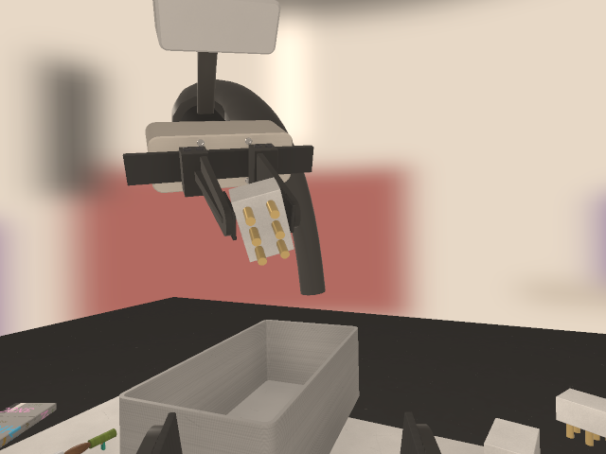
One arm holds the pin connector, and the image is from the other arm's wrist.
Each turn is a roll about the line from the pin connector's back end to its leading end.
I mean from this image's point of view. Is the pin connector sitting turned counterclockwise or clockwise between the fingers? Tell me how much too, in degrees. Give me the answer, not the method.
14.5° counterclockwise
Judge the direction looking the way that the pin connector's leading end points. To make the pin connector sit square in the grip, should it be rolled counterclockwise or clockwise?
Counterclockwise
